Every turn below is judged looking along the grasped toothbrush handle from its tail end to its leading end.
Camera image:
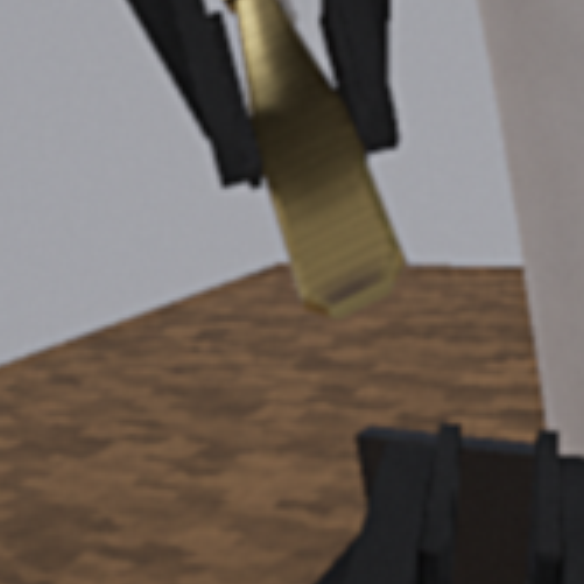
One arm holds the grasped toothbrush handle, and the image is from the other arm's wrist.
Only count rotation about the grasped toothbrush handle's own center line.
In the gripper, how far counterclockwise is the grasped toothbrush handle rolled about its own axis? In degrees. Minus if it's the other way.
-18
